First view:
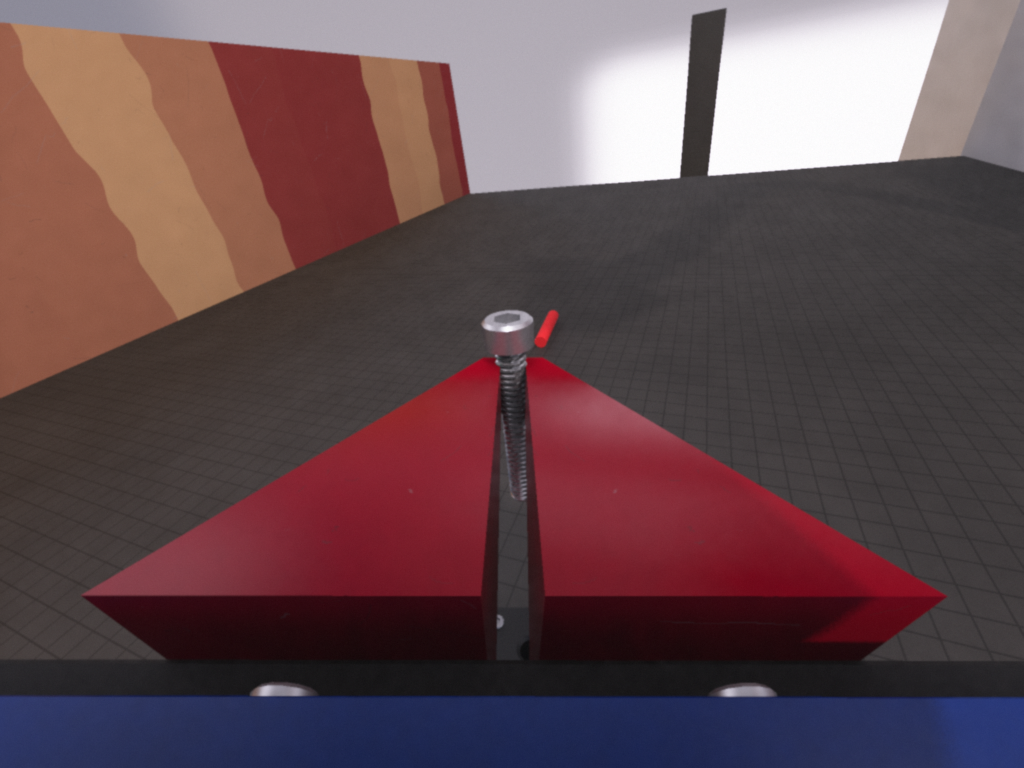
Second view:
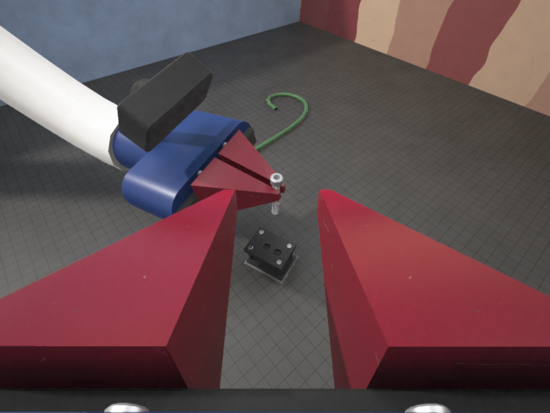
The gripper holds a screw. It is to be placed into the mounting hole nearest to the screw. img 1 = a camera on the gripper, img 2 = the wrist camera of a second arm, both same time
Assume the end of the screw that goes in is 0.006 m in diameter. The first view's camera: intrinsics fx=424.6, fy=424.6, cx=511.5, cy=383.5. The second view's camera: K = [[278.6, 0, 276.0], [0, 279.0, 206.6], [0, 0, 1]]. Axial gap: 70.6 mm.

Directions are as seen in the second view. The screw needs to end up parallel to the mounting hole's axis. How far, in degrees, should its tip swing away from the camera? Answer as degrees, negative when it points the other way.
0

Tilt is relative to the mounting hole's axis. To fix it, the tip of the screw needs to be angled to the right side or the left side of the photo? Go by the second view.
It needs to be angled to the right side.
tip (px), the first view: (523, 493)
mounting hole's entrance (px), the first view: (530, 649)
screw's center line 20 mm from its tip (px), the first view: (516, 420)
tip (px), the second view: (275, 211)
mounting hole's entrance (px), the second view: (277, 251)
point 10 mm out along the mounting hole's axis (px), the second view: (277, 246)
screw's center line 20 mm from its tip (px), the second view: (275, 196)
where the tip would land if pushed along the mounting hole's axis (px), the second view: (277, 251)
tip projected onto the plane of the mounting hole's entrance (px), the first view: (530, 650)
